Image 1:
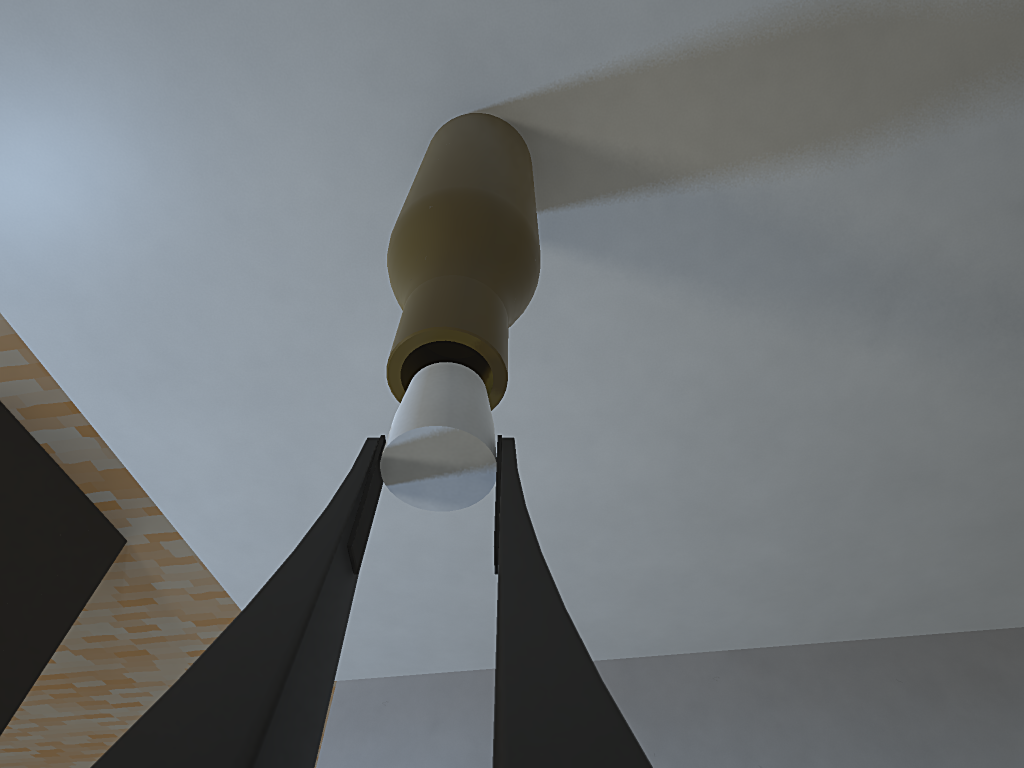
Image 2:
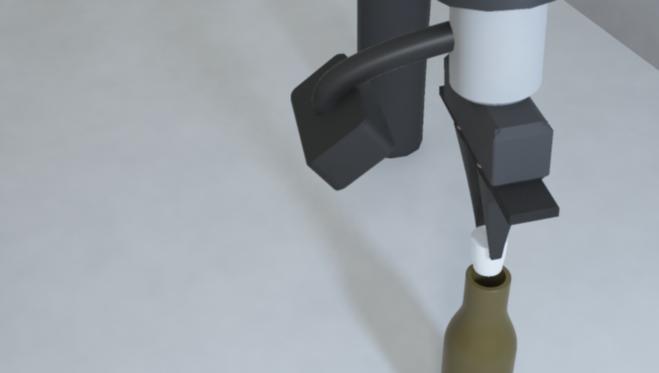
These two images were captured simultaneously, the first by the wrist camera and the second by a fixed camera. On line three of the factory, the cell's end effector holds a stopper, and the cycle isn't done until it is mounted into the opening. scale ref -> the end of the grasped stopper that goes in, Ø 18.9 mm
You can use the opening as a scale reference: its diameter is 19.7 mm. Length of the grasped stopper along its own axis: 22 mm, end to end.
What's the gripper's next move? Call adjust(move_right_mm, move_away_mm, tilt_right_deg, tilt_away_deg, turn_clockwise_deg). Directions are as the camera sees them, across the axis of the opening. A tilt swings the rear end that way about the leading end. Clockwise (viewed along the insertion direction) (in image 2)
adjust(1.1, -0.4, 3, 0, 0)
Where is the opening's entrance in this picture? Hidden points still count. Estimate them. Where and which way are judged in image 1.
[447, 379]
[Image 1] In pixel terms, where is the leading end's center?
[447, 395]
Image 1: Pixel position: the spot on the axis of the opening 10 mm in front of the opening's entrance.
[442, 409]
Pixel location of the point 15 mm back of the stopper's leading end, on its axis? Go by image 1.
[442, 443]
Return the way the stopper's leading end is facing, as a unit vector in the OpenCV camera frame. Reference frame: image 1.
[-0.02, -0.57, 0.82]
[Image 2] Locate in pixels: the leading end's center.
[487, 266]
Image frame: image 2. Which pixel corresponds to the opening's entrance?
[488, 275]
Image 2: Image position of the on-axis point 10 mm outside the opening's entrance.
[490, 262]
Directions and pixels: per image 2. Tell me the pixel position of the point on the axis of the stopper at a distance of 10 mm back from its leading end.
[488, 253]
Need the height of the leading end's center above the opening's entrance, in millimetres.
6
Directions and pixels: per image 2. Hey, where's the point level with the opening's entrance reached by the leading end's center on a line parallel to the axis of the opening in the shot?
[486, 274]
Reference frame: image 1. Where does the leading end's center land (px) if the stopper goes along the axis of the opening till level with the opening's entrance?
[450, 376]
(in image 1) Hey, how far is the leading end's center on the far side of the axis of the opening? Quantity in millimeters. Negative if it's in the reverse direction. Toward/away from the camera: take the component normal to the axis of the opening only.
-1
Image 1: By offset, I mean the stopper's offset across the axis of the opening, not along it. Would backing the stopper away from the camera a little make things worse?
No
